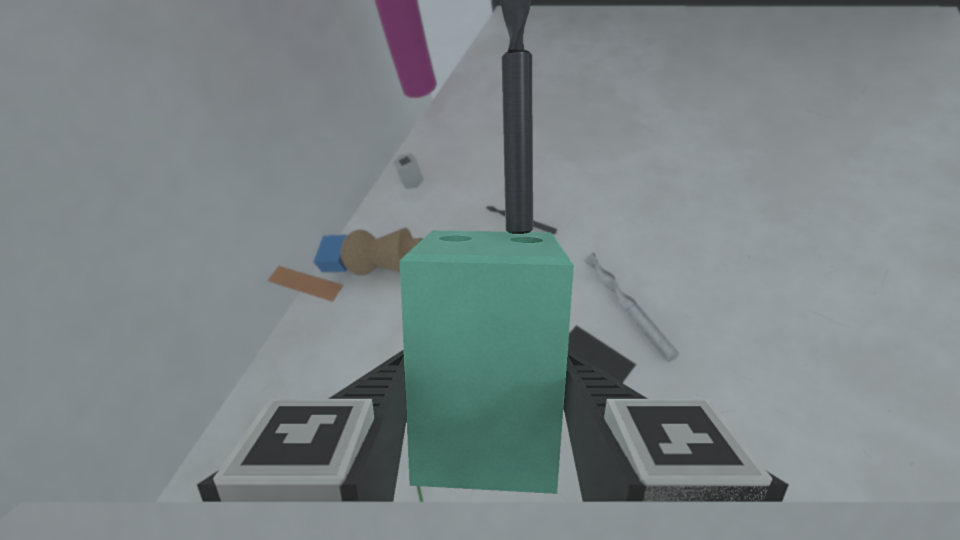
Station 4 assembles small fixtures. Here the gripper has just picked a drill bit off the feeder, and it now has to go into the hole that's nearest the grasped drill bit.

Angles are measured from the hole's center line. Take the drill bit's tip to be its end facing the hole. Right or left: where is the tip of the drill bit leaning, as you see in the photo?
right
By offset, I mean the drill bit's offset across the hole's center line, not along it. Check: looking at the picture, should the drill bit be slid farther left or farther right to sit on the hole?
Farther right
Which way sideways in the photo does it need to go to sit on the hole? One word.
right
